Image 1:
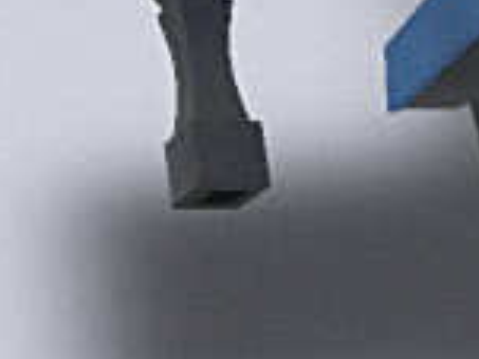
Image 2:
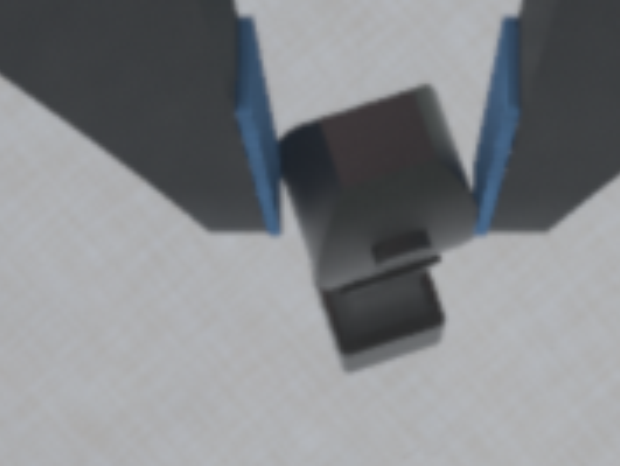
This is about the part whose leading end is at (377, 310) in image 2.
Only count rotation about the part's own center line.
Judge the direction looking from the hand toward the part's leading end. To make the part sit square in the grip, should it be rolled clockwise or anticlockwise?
Clockwise
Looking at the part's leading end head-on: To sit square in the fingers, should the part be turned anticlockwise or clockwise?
Anticlockwise
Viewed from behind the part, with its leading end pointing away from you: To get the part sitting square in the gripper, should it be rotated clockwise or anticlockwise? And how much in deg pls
Clockwise, 19 degrees
